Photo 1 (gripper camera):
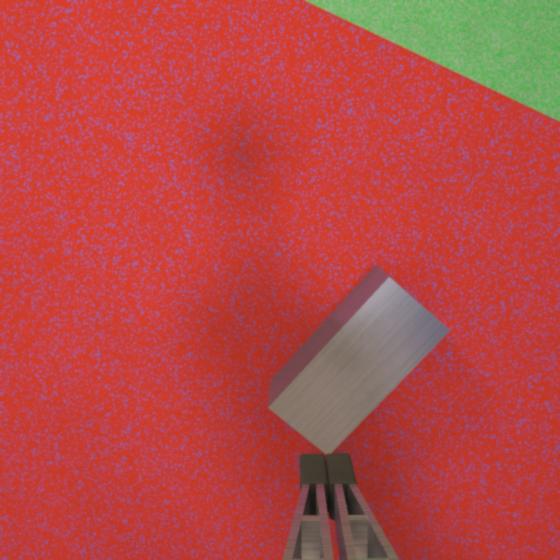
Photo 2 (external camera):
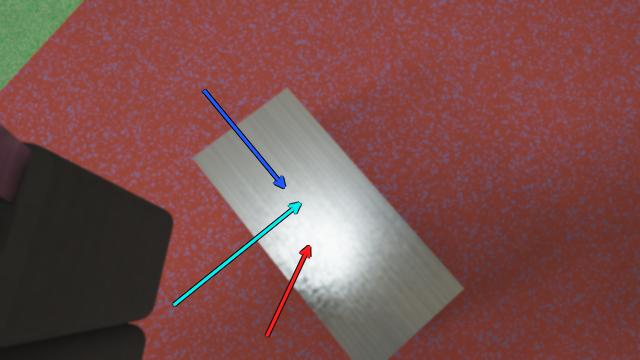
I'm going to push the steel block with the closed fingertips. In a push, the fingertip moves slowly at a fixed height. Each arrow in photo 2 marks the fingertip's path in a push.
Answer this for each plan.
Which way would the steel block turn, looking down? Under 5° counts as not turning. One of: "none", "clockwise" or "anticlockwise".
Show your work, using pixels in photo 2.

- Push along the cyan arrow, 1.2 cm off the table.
Center of mass: (322, 228)
Path: (174, 304) to (299, 204)
Looking along the push, its line passes 1.5 cm left of the center of mass.
Pushing on the left turns it clockwise.
Answer: clockwise
